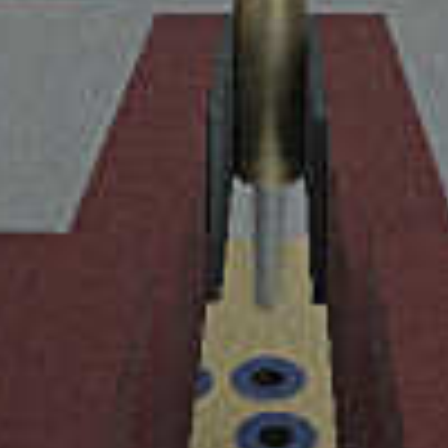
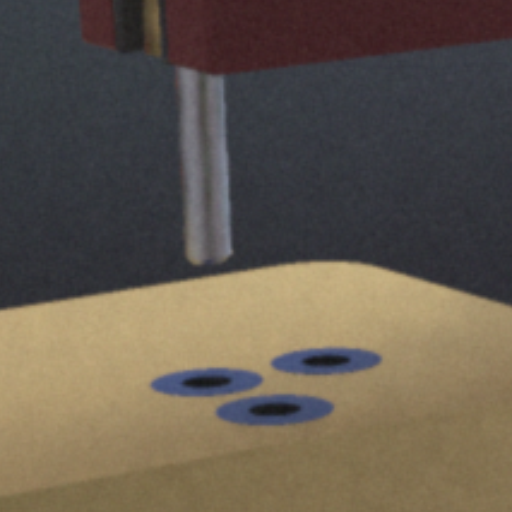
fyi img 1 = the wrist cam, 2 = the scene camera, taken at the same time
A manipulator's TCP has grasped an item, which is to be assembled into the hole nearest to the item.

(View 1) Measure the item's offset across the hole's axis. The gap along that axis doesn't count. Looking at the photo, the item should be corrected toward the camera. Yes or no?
No
